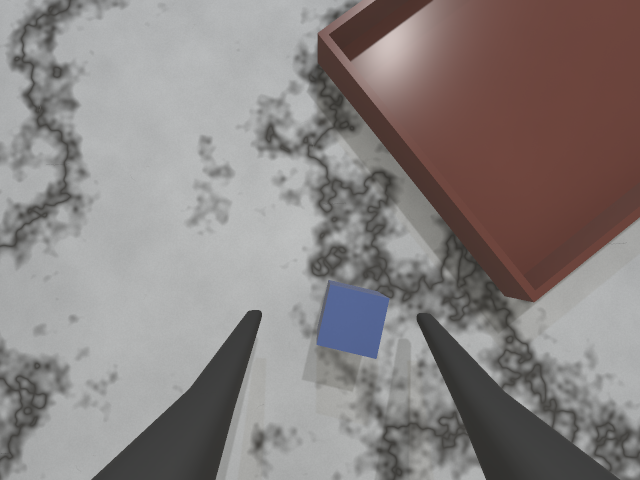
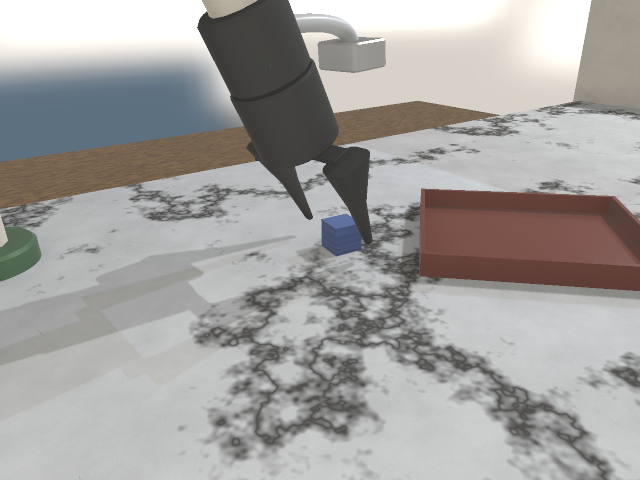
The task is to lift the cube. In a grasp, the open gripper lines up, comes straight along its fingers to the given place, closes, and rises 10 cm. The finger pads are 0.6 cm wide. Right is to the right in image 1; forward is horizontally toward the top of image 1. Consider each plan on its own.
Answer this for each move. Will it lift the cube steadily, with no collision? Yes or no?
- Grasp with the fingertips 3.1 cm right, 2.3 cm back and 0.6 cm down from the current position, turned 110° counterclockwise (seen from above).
No
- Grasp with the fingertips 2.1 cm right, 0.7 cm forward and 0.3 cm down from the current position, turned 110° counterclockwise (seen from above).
No
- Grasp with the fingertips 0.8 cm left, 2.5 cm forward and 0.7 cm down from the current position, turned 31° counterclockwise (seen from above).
No
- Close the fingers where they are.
Yes
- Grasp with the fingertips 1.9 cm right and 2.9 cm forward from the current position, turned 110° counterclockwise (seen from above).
No
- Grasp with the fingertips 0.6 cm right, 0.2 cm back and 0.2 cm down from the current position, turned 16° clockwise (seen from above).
Yes
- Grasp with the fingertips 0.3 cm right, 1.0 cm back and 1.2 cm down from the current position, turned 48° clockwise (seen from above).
No
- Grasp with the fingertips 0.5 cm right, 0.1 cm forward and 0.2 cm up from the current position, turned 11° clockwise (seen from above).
Yes
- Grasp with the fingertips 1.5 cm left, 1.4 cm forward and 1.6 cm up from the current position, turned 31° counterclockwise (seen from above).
No
